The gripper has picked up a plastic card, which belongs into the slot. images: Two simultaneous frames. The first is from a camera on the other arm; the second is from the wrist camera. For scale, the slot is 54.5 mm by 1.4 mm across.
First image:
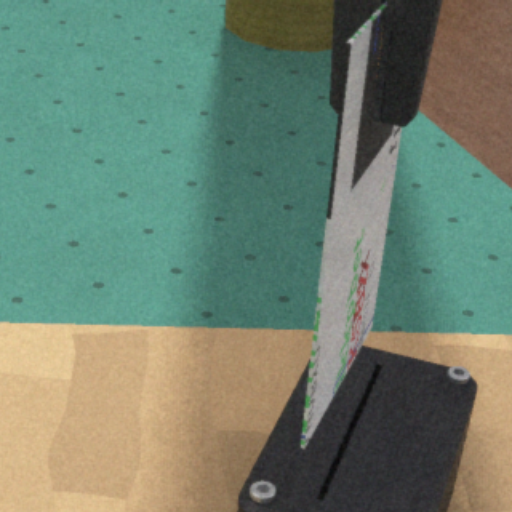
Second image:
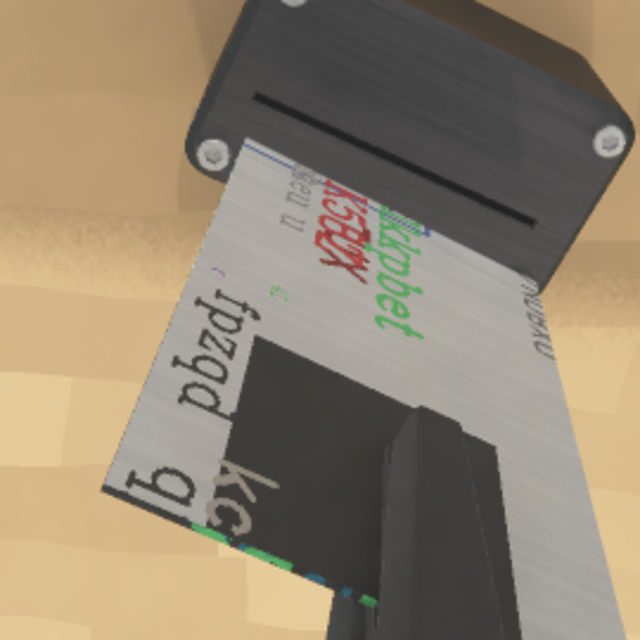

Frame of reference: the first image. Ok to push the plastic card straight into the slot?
No. Tilt the plastic card's back end 3° towards the camera, pivoting on its leading end. Shift the plastic card 4.5 mm right. Then push it straight in.
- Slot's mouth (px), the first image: x=351, y=426
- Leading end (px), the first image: x=338, y=383
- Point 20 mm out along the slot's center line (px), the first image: x=362, y=357
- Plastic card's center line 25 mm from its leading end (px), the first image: x=351, y=289
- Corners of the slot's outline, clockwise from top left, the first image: x=376, y=364, x=381, y=365, x=323, y=496, x=317, y=495
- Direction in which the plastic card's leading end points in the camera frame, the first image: [-0.07, 0.77, 0.63]
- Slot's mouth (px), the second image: x=398, y=162
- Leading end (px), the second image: x=393, y=213
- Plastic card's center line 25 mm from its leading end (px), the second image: x=392, y=284
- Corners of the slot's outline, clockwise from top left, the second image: x=261, y=95, x=531, y=219, x=527, y=225, x=258, y=102
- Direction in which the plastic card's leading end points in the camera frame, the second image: [0.00, -0.34, 0.94]
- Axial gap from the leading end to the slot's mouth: 11.7 mm
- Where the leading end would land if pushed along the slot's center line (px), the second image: x=390, y=185
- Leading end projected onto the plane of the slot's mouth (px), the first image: x=333, y=423
